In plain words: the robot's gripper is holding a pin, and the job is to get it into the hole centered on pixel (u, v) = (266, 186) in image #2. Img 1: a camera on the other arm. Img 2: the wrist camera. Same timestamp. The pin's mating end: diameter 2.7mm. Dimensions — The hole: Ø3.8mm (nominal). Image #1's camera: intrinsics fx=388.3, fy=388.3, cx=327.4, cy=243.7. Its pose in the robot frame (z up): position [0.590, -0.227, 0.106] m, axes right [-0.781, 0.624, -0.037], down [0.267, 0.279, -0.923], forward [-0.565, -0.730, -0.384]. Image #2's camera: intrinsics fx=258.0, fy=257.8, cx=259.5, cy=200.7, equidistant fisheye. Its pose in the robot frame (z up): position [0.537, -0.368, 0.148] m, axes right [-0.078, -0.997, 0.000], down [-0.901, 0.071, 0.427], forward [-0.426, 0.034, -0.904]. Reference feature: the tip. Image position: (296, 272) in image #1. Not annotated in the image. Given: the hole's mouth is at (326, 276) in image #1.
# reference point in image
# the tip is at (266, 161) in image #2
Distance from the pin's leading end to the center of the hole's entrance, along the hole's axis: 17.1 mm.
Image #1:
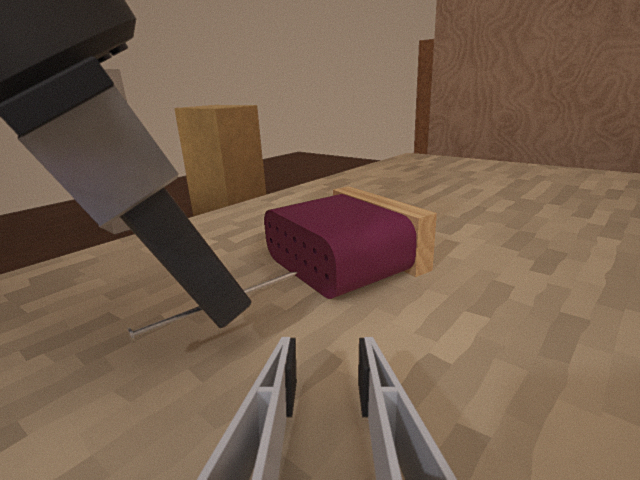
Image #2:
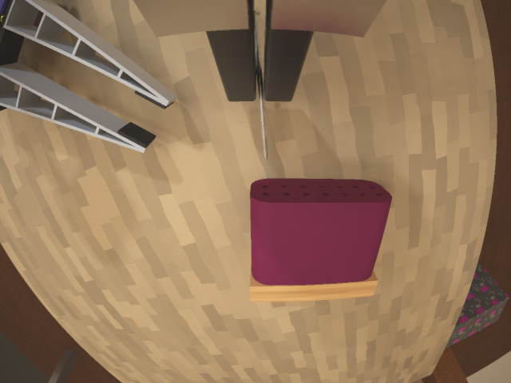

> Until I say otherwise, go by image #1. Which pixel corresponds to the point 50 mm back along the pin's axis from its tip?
(196, 310)
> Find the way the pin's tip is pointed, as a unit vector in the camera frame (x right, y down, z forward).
[0.78, -0.27, 0.57]
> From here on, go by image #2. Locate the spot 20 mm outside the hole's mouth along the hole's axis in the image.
(266, 151)
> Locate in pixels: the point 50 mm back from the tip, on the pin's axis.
(258, 61)
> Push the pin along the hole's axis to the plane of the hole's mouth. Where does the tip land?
(266, 192)
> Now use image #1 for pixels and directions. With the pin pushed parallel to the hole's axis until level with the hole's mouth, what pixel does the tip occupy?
(326, 263)
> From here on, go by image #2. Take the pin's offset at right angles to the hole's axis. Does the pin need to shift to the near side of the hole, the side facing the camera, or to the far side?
far
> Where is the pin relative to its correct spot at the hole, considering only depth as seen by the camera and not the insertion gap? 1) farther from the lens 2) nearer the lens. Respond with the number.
2
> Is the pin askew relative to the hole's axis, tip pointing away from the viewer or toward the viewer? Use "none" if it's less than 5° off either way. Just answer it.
none
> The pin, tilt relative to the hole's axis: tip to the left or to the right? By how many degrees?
right, 5°
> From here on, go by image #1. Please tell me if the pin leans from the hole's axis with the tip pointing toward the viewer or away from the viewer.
away
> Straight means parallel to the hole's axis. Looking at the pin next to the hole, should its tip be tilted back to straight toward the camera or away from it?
Its tip should be tilted back toward the camera.
